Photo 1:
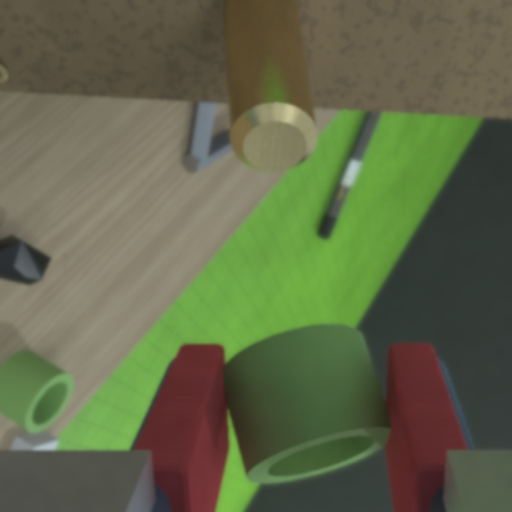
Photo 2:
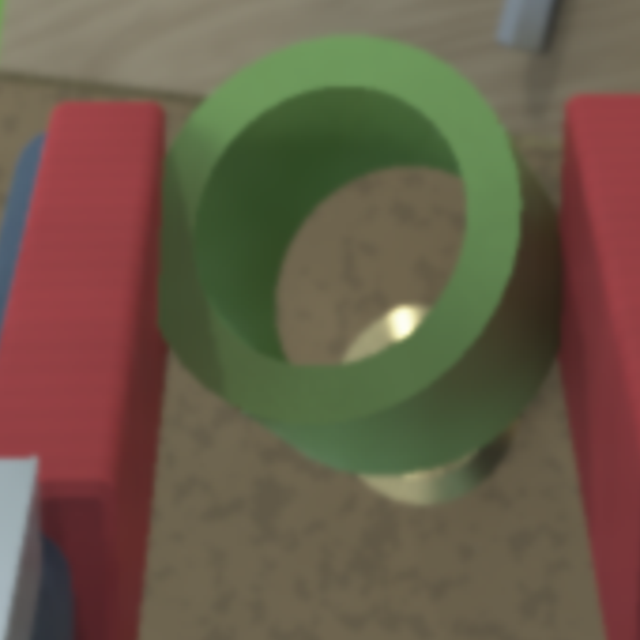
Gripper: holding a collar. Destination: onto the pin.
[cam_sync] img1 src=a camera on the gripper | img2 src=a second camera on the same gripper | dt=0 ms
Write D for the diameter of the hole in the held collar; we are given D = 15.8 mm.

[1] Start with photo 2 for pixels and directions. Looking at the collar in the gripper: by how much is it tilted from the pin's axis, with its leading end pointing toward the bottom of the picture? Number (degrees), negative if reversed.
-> 13
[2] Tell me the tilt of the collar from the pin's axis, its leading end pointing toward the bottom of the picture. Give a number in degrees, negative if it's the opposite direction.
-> 13
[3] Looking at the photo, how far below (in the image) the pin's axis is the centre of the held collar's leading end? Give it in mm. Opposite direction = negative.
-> -8
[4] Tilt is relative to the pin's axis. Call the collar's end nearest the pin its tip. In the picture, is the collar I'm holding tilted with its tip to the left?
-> No
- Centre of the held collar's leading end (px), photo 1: (291,357)
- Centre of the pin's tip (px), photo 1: (274,147)
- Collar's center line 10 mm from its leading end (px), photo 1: (310,420)
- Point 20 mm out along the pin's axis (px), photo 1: (284,236)
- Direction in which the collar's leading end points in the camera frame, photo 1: [-0.29, -0.90, 0.32]
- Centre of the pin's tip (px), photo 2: (424,405)
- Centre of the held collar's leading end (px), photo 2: (399,292)
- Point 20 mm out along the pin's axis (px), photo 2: (408,415)
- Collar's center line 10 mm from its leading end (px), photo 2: (356,248)
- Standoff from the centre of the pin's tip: 37 mm
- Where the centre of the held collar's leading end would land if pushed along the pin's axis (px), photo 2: (430,297)
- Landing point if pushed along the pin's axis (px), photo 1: (274,183)
